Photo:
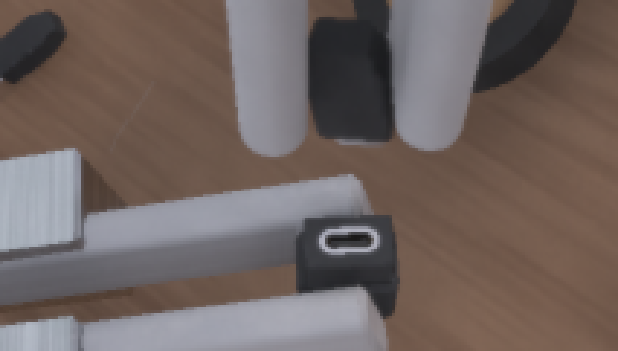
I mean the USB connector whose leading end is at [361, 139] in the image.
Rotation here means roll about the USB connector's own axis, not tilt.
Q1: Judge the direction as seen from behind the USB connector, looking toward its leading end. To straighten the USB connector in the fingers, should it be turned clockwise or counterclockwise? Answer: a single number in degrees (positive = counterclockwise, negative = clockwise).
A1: 10

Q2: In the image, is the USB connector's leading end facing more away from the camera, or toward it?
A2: away

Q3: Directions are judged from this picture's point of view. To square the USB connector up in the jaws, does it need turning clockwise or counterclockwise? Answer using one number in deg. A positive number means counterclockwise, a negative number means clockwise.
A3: 10

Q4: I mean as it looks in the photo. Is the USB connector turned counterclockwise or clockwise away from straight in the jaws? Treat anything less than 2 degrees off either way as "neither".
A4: clockwise
